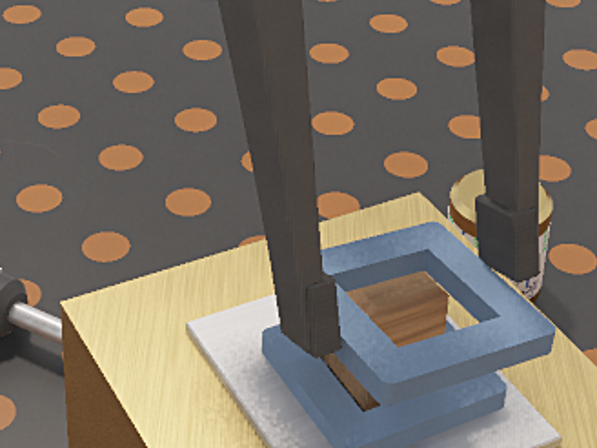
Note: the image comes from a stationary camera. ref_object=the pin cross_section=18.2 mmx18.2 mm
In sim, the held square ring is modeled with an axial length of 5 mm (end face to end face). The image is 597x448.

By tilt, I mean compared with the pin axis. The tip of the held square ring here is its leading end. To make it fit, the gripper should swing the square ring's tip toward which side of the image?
Right
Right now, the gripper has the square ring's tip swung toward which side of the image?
Left
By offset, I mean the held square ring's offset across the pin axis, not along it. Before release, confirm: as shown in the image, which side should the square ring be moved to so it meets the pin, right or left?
Left
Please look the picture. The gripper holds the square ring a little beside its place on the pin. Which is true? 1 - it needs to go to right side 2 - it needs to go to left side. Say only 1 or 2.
2
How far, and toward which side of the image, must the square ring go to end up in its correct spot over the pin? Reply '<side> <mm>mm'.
left 4.9mm
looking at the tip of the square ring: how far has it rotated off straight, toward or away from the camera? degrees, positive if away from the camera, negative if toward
-4°
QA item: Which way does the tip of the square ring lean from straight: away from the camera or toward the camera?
The tip leans 4° toward the camera.
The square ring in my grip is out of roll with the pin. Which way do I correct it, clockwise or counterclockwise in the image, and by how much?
Clockwise, by 2°.
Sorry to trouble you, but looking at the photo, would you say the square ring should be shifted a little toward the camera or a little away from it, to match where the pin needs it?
away
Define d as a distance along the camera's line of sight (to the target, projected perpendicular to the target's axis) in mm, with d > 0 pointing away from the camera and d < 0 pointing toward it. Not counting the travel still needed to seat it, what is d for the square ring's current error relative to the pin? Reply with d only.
-22.8
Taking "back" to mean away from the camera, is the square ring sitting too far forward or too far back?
too far forward
